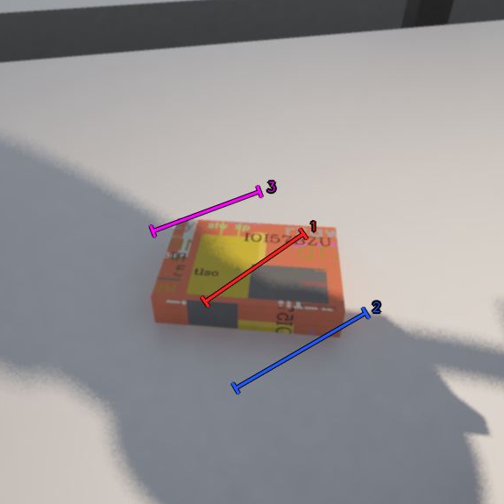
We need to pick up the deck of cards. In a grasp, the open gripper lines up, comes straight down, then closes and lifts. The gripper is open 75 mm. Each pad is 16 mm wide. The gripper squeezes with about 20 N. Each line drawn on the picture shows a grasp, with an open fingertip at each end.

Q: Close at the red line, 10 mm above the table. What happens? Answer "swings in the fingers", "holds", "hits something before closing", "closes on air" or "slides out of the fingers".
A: hits something before closing
